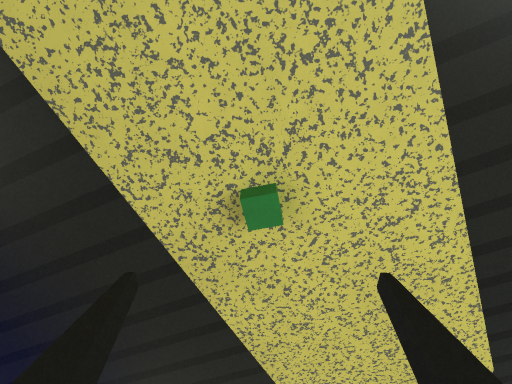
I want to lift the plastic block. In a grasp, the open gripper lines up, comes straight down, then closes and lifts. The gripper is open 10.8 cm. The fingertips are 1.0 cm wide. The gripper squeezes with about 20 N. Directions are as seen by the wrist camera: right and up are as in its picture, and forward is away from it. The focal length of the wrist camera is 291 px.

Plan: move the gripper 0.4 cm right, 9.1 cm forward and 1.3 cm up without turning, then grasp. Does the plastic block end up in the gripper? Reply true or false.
false
